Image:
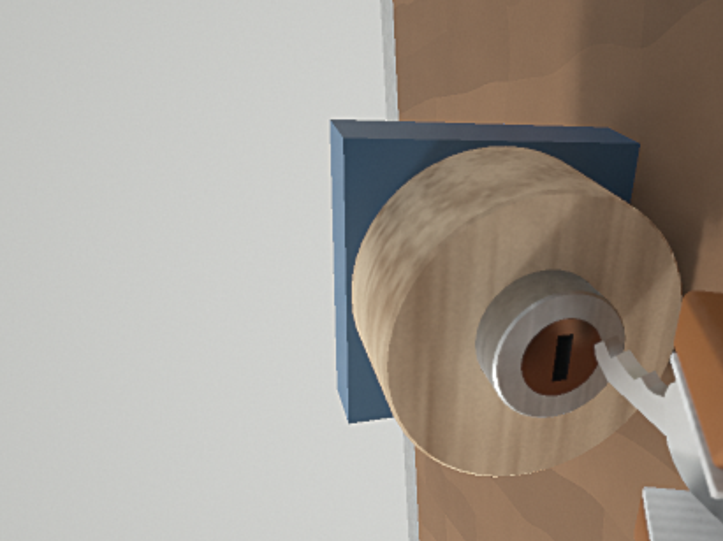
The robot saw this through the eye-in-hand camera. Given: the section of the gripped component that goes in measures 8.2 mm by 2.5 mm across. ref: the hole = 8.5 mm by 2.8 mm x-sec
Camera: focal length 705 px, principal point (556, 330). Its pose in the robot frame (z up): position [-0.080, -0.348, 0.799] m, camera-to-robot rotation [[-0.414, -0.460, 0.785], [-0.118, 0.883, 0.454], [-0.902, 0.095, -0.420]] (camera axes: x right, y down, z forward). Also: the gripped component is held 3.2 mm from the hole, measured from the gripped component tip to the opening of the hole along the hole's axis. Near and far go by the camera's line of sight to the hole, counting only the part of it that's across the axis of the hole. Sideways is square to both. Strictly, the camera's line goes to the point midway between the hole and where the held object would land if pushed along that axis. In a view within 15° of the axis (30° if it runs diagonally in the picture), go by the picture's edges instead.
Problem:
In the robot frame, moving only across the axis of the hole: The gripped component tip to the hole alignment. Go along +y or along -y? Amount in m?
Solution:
+y, 0.003 m
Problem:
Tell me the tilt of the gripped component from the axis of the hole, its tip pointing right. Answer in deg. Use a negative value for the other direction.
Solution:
-3
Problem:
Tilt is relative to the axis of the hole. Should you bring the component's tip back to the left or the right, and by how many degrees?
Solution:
The right, 3°
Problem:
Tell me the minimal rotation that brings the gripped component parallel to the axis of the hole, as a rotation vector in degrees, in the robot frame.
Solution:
[0, 4, 0]
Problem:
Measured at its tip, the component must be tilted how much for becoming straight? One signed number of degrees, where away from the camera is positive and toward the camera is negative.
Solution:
+3°
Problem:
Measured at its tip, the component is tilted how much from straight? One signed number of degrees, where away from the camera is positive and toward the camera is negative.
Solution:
-3°
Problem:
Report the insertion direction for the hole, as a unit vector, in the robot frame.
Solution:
[1.00, 0.00, 0.00]
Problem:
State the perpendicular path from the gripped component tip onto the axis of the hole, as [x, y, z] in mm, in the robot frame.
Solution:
[0.0, 2.9, 5.0]
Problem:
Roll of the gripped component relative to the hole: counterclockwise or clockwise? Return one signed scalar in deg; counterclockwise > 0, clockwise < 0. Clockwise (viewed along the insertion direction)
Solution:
16
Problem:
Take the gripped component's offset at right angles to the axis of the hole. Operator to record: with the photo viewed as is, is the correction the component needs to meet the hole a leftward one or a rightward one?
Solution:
Leftward
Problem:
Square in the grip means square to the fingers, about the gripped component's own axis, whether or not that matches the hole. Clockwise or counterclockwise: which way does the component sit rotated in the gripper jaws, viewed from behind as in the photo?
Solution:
Counterclockwise
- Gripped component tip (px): (602, 348)
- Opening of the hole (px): (562, 358)
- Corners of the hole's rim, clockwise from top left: (557, 335), (573, 333), (566, 379), (551, 381)
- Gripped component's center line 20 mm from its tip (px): (681, 417)
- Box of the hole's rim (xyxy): [551, 333, 573, 381]
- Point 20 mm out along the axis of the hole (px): (624, 430)
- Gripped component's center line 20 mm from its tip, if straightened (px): (671, 420)
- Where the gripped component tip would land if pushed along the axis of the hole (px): (592, 338)
